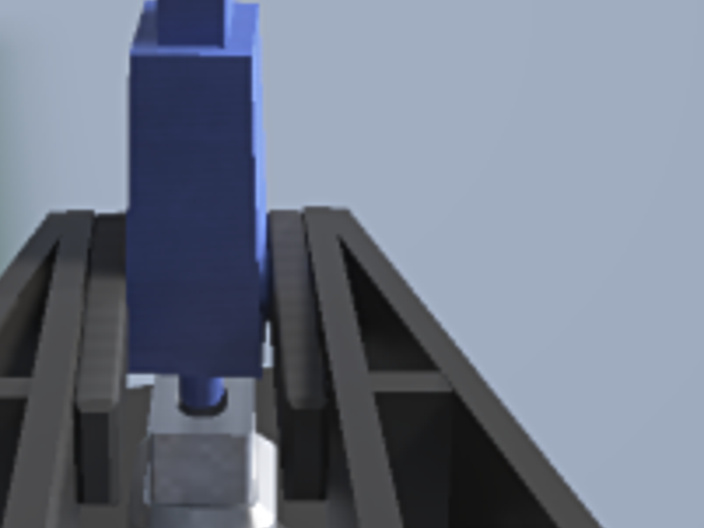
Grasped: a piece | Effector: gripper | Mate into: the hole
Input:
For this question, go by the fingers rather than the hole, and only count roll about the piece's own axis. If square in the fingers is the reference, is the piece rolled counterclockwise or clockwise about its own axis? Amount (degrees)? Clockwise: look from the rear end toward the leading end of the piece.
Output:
5 degrees clockwise
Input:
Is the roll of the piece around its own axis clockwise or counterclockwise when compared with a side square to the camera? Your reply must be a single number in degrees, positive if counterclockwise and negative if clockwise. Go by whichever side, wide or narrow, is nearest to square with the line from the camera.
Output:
-5
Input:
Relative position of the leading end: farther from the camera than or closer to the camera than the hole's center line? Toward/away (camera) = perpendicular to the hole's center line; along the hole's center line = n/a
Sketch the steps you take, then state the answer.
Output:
Leading end at [200, 390], hole at [202, 399]
Gap along the axis ≈ 2.0 mm
Pushed straight in, it lands at [201, 416]
Its miss has a component of 17.6 px closer to the camera
Scale that way ≈ 8.51 px/mm
Offset = 17.6 / 8.51 = 2.1 mm
Answer: Closer
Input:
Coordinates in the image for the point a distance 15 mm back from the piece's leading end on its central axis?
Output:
[198, 191]
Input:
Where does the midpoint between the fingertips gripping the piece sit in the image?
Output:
[199, 253]
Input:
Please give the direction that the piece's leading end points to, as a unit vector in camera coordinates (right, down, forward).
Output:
[0.01, 0.93, 0.37]
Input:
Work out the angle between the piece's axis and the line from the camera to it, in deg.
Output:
55
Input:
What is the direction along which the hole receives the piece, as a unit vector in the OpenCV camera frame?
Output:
[0.01, 0.94, 0.35]
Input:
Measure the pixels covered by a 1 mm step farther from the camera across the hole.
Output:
8.4
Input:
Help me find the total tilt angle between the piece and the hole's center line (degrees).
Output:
1
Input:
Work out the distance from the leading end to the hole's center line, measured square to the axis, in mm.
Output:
2.1
